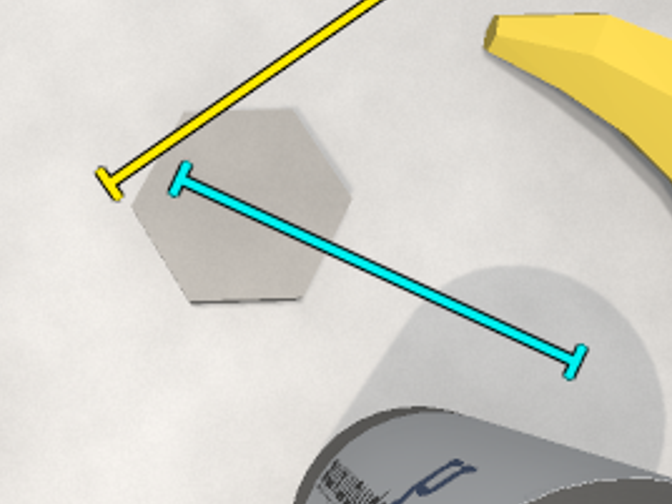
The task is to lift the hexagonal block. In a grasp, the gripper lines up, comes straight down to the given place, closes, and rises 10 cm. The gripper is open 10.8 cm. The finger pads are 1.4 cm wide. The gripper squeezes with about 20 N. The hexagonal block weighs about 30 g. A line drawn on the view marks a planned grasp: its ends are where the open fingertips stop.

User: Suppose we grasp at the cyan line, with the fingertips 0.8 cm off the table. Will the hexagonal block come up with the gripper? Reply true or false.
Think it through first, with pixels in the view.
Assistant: Open fingertips: [180, 178] and [575, 362]
Way in: a finger hits the hexagonal block at [146, 190].
Answer: false
